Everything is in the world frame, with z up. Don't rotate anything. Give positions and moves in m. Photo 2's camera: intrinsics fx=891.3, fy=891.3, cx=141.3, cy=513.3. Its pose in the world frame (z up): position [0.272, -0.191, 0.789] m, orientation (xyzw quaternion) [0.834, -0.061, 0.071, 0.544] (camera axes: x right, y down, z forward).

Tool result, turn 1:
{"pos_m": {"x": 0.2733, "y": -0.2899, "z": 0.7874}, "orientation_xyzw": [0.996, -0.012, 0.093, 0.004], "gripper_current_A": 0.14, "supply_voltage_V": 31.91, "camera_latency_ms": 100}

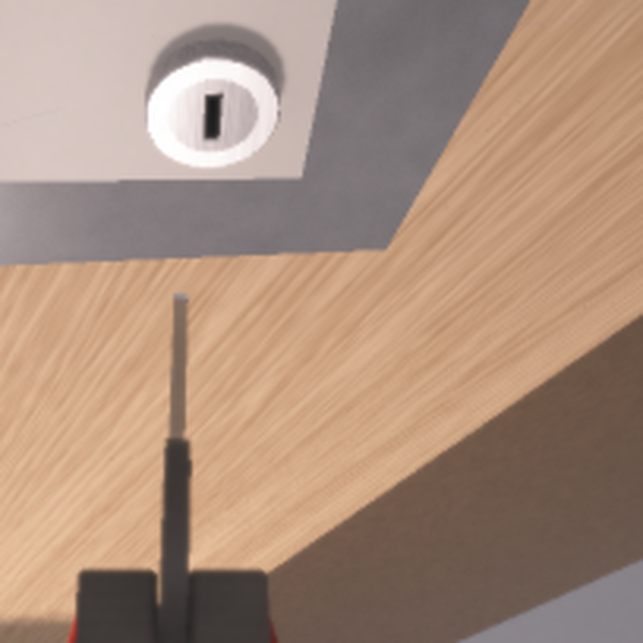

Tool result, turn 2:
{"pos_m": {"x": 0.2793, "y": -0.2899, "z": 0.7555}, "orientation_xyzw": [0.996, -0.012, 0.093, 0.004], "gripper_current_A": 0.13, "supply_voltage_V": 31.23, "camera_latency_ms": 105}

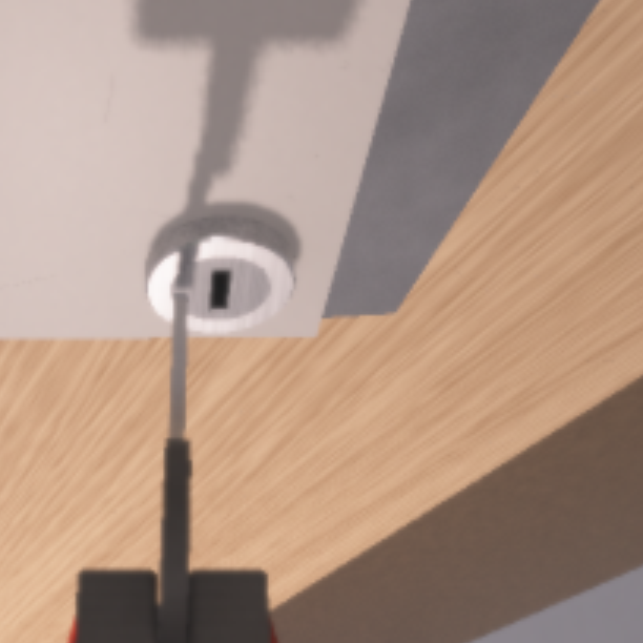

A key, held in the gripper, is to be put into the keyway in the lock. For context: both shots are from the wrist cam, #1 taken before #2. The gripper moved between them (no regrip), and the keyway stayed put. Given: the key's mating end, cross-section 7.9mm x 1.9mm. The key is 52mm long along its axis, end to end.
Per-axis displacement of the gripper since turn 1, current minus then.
{"x": 0.0060, "y": 0.0000, "z": -0.0319}
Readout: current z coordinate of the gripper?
0.7555
